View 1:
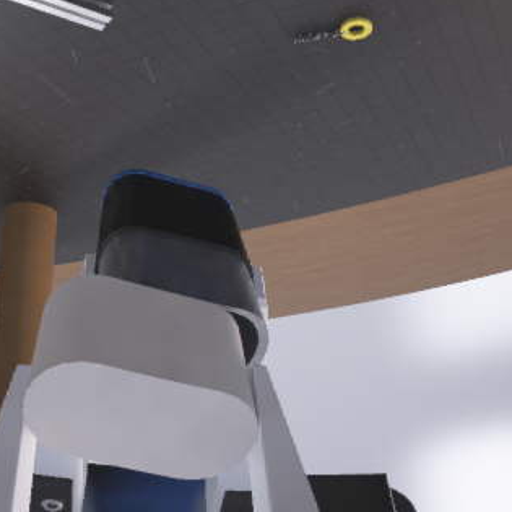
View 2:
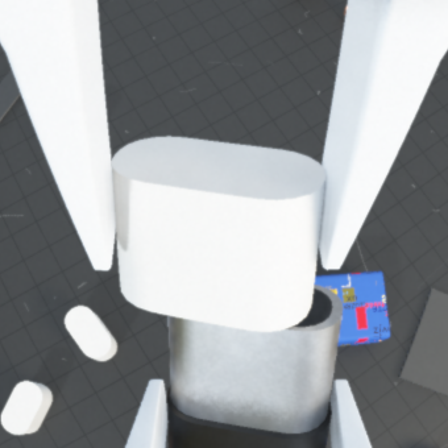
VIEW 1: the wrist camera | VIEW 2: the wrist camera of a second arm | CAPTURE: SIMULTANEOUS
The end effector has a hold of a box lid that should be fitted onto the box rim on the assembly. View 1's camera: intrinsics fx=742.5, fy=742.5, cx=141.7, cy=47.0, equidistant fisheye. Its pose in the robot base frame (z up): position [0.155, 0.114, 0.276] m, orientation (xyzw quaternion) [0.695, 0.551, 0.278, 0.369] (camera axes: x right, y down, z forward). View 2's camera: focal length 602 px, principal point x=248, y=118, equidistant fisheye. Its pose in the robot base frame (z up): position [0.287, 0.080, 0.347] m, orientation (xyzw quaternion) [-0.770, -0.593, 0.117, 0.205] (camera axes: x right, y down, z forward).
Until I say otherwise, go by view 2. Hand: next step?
Swing the box lid's tail end 4 degrees away from the camera, pivoting on its leading end. Shift the box lid 6.6 mm right and 0.9 mm toward the camera. Then guide it straight on.

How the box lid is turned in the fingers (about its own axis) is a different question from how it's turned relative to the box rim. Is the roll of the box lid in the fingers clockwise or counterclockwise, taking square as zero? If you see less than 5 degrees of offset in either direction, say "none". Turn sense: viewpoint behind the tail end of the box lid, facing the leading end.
Clockwise
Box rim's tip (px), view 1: x=182, y=336
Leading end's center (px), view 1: x=141, y=331
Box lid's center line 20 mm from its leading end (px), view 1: x=141, y=412
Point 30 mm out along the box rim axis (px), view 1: x=195, y=452
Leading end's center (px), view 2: x=215, y=290
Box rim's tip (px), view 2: x=255, y=299
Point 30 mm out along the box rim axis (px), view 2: x=264, y=123
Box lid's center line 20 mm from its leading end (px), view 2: x=216, y=182
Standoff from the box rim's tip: 0.8 mm
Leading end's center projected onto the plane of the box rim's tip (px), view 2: x=215, y=294
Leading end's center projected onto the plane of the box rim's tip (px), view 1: x=141, y=329

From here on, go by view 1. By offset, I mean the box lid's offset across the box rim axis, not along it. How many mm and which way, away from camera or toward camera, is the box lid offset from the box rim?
1.8 mm toward the camera.
